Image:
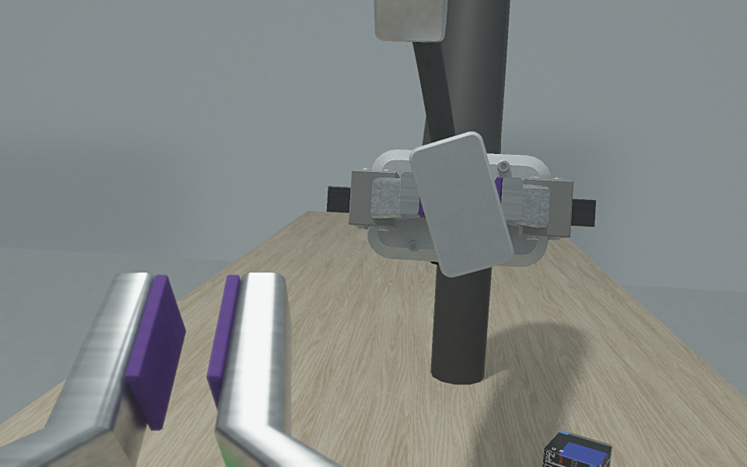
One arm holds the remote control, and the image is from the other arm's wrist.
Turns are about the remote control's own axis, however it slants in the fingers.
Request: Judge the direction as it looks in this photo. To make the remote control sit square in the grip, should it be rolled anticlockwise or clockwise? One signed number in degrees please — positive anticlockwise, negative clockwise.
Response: -19
